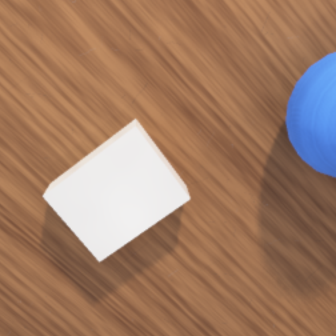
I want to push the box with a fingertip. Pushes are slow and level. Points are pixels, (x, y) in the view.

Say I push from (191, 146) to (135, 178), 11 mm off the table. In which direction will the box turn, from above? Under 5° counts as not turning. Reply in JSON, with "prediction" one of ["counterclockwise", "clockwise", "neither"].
{"prediction": "neither"}
